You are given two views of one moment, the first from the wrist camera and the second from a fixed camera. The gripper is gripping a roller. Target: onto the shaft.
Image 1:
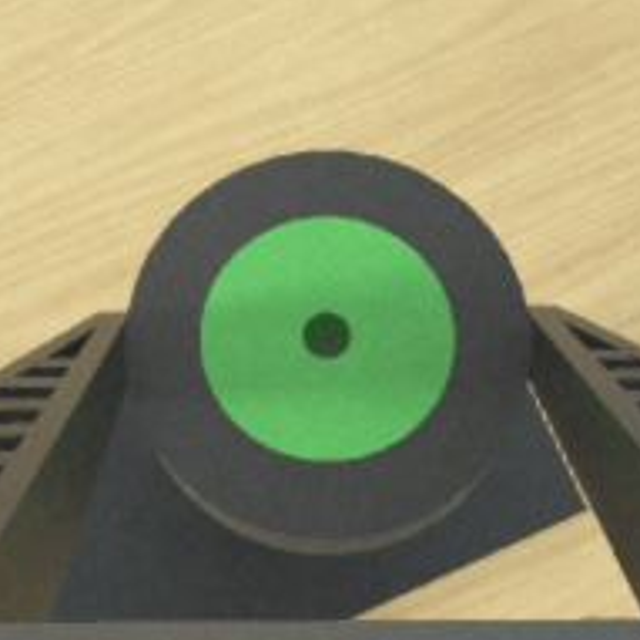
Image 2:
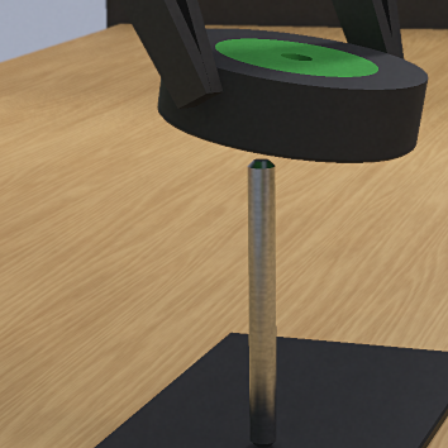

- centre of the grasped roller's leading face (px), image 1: x=325, y=366
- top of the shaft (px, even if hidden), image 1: x=329, y=412
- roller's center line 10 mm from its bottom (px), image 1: x=326, y=346
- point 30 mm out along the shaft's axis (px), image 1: x=347, y=390
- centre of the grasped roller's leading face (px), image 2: x=286, y=127
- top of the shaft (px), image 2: x=261, y=160
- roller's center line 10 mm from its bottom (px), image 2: x=293, y=82
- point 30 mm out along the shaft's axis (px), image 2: x=260, y=21
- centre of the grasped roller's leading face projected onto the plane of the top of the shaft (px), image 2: x=286, y=162
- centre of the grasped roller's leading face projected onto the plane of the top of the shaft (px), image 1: x=321, y=372
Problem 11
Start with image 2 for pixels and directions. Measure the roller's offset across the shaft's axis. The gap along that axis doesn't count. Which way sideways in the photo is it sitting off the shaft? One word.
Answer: right
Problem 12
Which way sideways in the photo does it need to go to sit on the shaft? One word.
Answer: left
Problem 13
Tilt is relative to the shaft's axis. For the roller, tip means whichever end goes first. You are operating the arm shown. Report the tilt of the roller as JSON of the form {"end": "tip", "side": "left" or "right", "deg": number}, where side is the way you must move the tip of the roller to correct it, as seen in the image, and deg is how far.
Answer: {"end": "tip", "side": "right", "deg": 9}
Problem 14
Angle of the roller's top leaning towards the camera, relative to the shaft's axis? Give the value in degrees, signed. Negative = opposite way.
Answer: +3
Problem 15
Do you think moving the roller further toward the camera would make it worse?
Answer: Yes
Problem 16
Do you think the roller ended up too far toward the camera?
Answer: Yes
